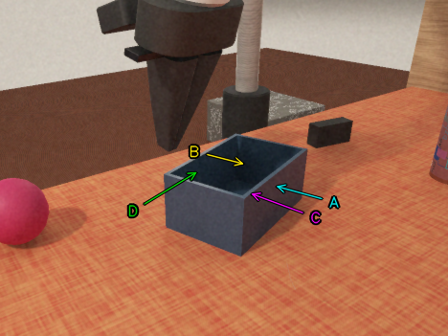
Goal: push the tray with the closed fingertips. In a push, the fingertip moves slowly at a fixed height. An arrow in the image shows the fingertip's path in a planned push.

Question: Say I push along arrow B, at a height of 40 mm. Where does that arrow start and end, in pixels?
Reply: From (206, 154) to (242, 163)

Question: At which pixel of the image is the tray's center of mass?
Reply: (237, 192)

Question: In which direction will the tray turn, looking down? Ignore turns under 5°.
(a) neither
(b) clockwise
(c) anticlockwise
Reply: b
